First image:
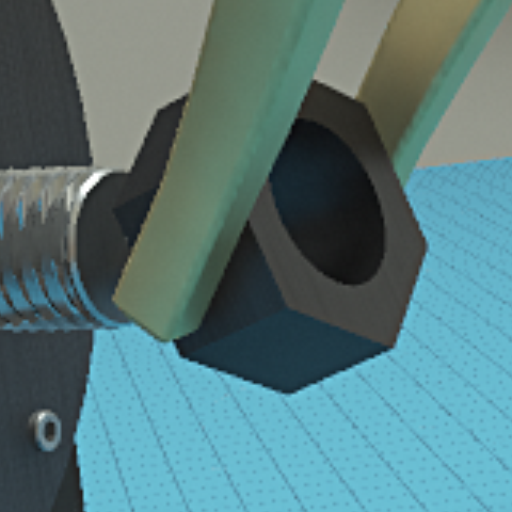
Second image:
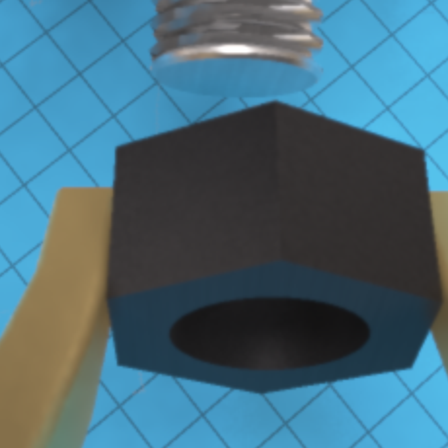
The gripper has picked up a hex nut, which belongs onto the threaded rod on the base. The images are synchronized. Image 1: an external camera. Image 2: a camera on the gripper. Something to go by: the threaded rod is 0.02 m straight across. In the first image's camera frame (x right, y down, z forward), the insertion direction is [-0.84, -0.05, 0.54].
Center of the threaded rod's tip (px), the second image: (235,79)
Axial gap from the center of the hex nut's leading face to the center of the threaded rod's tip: 11.8 mm
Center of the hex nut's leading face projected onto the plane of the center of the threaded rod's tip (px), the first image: (142,256)
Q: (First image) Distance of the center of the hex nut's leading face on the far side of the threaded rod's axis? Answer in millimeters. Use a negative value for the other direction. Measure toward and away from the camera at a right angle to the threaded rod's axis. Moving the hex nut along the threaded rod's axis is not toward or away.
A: +3.9
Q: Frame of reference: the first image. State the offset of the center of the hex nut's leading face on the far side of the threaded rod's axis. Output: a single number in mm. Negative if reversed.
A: +3.9
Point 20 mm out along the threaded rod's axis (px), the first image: (258,243)
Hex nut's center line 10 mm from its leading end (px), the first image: (283,224)
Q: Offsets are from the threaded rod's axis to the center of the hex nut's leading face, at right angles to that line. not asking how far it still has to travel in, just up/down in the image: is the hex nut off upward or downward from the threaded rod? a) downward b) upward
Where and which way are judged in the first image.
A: a
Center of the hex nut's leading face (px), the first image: (221,254)
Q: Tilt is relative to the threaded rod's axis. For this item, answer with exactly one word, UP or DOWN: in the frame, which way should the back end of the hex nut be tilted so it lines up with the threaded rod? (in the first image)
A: DOWN
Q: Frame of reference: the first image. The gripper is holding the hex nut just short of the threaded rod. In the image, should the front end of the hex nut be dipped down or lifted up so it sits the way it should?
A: up
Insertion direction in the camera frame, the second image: [0.03, -0.97, 0.26]
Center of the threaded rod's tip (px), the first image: (122,247)
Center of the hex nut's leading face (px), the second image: (265,188)
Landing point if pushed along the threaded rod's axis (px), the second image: (267,84)
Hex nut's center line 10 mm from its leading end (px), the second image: (267,272)
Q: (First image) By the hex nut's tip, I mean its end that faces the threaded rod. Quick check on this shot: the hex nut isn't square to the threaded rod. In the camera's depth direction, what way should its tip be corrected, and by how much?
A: Toward the camera, 3°
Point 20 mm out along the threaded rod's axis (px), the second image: (231,260)
